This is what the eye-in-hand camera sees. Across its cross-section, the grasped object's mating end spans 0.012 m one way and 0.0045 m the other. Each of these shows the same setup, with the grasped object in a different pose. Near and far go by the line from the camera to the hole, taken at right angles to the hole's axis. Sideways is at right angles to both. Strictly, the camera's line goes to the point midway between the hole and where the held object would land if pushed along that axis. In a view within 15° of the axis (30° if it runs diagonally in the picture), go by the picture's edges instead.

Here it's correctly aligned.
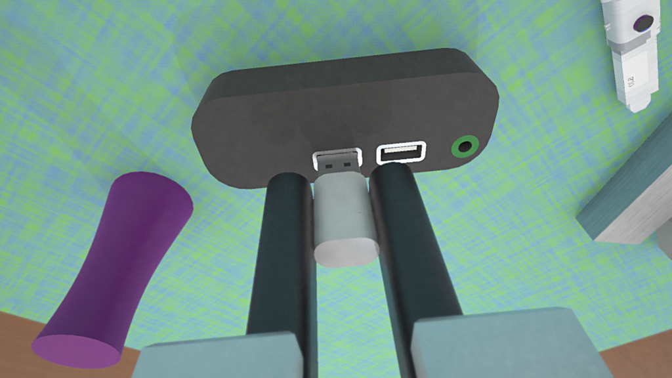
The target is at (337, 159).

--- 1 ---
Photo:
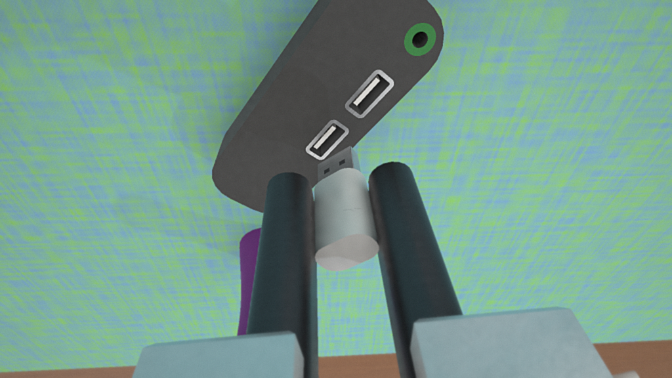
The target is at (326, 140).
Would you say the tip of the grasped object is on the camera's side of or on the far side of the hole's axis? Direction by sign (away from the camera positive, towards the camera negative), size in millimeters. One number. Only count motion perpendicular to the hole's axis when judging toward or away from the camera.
2.6
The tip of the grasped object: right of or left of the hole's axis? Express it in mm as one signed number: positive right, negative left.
2.8

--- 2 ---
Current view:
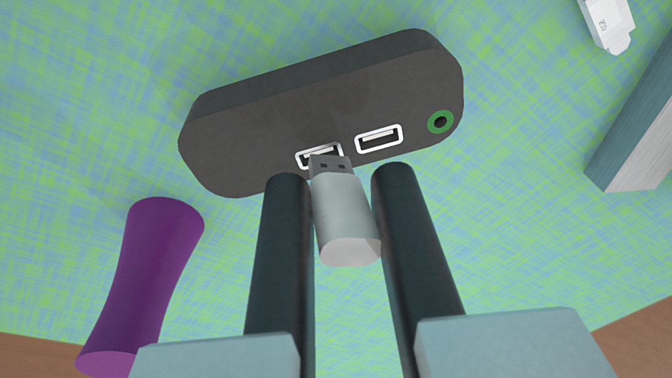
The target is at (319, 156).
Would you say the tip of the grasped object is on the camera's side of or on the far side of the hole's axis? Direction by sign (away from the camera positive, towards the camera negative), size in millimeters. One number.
-1.6
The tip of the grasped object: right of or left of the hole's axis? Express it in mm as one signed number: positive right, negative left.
2.5

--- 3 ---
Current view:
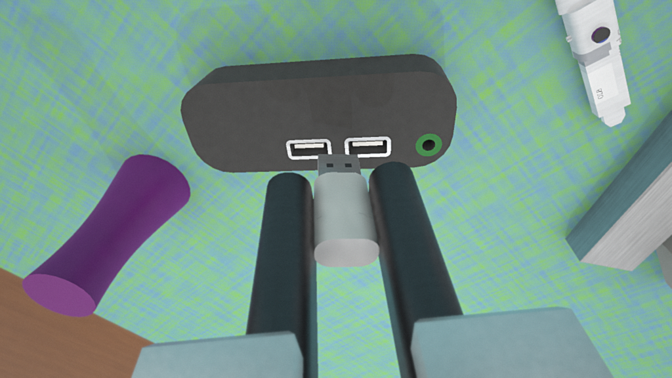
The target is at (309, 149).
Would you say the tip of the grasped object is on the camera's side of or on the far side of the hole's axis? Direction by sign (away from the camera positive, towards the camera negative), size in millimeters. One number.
-4.1
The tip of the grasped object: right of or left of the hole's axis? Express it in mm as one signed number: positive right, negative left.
9.5

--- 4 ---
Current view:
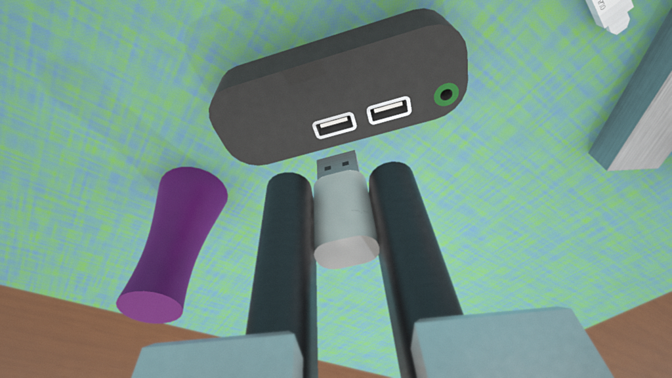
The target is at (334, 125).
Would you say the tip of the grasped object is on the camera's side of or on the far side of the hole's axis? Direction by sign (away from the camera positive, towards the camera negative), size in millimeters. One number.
-0.2
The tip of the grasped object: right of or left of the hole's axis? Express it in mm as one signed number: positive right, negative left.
-0.2

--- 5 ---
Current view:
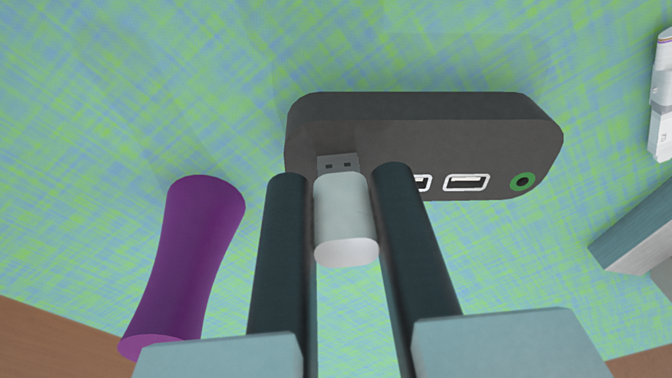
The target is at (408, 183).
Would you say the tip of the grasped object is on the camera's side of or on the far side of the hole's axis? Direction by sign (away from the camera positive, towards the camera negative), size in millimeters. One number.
-16.2
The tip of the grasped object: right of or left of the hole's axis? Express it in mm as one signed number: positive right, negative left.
-20.0

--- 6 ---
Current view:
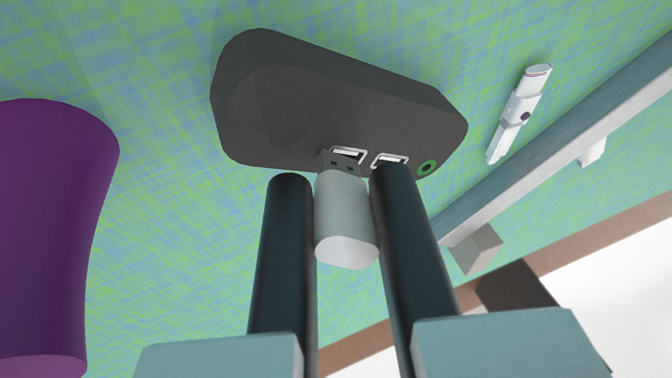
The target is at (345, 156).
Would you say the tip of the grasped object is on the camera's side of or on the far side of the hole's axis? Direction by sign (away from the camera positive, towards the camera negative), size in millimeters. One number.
-3.7
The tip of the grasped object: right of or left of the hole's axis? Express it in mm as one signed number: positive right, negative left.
-2.7

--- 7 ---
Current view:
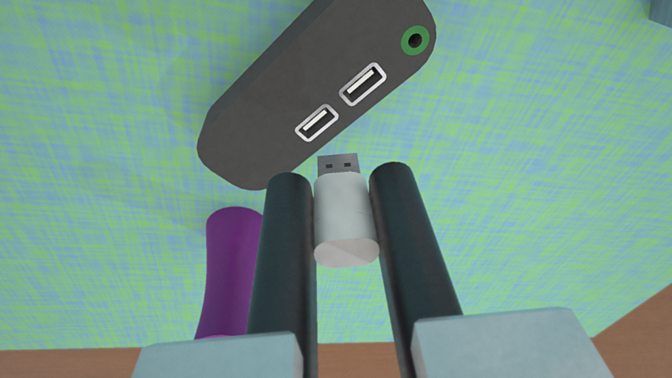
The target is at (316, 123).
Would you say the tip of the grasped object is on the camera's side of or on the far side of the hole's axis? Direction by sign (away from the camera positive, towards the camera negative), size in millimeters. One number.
3.9
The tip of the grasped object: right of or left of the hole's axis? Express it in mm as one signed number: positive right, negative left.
4.8
